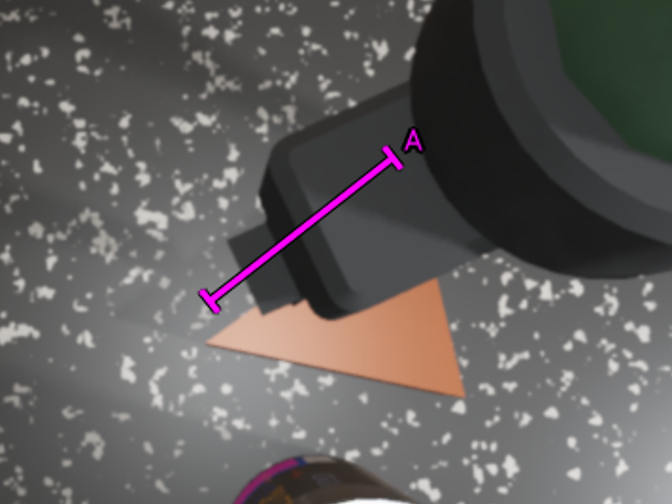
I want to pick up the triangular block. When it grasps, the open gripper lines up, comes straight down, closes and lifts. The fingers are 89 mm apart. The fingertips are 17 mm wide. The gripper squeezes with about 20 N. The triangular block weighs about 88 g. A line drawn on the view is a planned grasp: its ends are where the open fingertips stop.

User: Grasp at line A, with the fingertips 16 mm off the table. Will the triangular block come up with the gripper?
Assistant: No.
